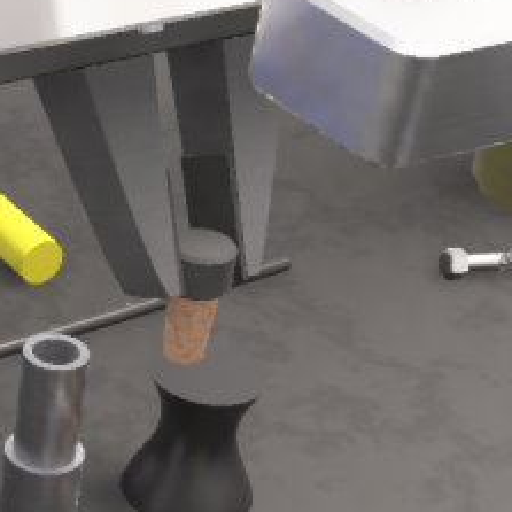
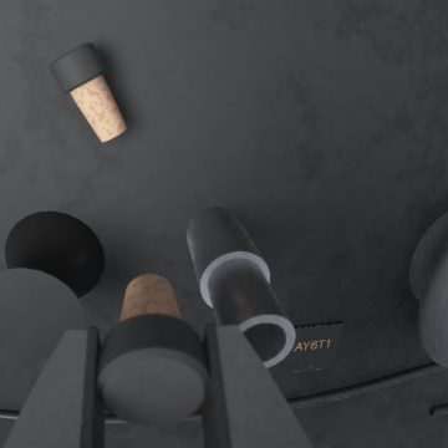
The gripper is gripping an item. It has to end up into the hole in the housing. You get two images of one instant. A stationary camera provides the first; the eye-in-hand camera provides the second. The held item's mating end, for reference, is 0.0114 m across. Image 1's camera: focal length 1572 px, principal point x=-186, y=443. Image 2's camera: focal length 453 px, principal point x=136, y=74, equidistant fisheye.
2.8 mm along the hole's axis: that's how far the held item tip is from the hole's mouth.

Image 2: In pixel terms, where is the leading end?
x=149, y=294
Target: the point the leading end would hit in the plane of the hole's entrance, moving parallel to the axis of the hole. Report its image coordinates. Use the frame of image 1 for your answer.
x=181, y=362
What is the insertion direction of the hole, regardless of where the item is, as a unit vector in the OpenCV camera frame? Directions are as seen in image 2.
[0.00, -0.04, 1.00]
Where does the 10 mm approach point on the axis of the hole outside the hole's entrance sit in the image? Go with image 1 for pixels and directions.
x=60, y=316
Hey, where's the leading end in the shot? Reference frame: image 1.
x=182, y=353
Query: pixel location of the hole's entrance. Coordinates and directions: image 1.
x=56, y=351
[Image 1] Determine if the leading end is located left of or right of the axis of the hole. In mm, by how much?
Right, 29.6 mm
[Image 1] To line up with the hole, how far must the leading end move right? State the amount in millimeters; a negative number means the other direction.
-29.6
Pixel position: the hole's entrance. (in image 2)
x=261, y=343
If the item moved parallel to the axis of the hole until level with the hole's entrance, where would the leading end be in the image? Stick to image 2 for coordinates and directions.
x=149, y=287
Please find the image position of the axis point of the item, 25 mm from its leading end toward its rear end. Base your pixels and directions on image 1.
x=199, y=261
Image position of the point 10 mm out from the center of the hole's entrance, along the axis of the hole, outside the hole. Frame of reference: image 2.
x=272, y=370
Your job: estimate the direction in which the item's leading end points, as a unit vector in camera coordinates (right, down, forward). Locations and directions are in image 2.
[0.00, -0.04, 1.00]
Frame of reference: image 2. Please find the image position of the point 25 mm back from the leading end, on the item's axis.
x=153, y=374
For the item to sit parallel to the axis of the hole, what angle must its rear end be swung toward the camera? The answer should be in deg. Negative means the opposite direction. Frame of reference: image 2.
0
